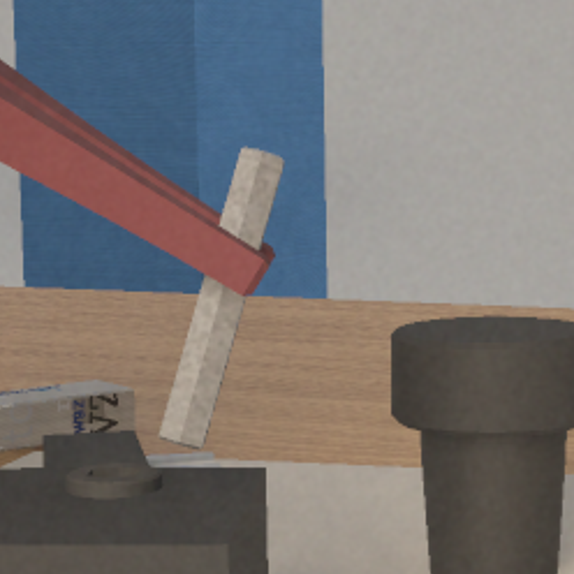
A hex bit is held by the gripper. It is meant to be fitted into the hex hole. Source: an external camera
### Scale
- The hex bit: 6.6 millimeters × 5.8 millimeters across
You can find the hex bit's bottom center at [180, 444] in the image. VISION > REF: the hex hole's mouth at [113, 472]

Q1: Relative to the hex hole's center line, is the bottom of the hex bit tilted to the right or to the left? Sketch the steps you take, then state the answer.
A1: Bottom at [180, 444]
30 mm back along its center line: [243, 223]
If it were straight, that would be at [173, 213]
The difference has a component of 70.9 px to the right
At about 7.75 px/mm, that's 70.9 / 7.75 = 9.1 mm
Its top leans asin(9.1 / 30) = 18° that way, so its bottom points to the left
Answer: Left
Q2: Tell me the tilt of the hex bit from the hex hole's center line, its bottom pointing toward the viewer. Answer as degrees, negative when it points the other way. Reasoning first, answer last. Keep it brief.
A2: If it were straight, the hex bit would be seen about 79° from end-on
It's seen about 88° from end-on
Its top leans 88 - 79 = 9° away from the viewer, so its bottom points toward the viewer
Answer: +9
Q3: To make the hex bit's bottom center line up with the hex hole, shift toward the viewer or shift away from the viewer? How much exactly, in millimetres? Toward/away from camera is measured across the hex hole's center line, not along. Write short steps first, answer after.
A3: Bottom at [180, 444], hex hole at [113, 472]
Gap along the axis ≈ 4.7 mm
Pushed straight in, it lands at [181, 480]
Its miss has a component of 10.7 px toward the viewer
Scale that way ≈ 1.61 px/mm
Offset = 10.7 / 1.61 = 6.6 mm
Answer: Away, 6.6 mm
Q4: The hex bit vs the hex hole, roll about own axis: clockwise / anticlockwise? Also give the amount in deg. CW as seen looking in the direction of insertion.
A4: Anticlockwise, 3 degrees
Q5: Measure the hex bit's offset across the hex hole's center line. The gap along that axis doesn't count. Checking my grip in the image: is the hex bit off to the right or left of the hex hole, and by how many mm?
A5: Right, 8.8 mm
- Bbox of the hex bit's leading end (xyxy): [158, 438, 202, 450]
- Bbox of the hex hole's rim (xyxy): [87, 466, 139, 478]
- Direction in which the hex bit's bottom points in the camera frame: [-0.27, 0.96, -0.06]
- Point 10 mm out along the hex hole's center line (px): [111, 398]
